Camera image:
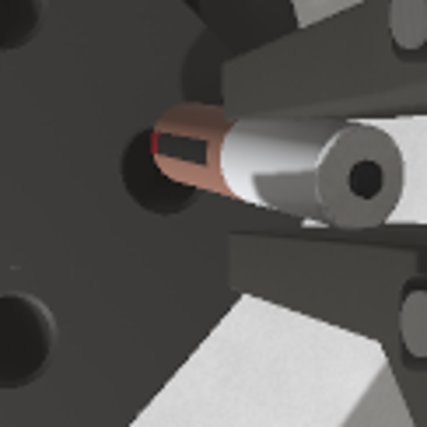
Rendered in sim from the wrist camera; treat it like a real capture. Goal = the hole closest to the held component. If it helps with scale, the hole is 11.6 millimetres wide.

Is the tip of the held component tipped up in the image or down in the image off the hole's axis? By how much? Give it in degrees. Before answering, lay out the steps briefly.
Tip at (187, 142)
30 mm back along its center line: (295, 164)
If it were straight, that would be at (292, 130)
The difference has a component of 33.8 px down in the image
At about 9.35 px/mm, that's 33.8 / 9.35 = 3.6 mm
Its rear end leans asin(3.6 / 30) = 7° that way, so its tip points up in the image
=> up, 7 degrees
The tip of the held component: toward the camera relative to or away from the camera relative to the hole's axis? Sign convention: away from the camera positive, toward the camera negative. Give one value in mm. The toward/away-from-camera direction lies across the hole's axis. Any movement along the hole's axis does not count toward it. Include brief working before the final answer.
Tip at (187, 142), hole at (165, 166)
Gap along the axis ≈ 6.0 mm
Pushed straight in, it lands at (170, 144)
Its miss has a component of 7.3 px away from the camera
Scale that way ≈ 6.75 px/mm
Offset = 7.3 / 6.75 = 1.1 mm
=> 1.1
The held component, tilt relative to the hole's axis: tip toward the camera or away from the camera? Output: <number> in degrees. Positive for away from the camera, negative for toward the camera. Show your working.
If it were straight, the held component would be seen about 22° from end-on
It's seen about 23° from end-on
Its rear end leans 23 - 22 = 1° away from the camera, so its tip points toward the camera
=> -1
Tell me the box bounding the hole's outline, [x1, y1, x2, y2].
[126, 124, 204, 208]
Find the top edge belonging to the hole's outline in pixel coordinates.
(161, 124)
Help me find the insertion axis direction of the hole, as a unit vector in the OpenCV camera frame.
[-0.16, -0.02, 0.99]
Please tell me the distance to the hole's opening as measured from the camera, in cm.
15.4 cm
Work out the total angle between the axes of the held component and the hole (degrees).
7 degrees
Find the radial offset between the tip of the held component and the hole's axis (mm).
3.1 mm
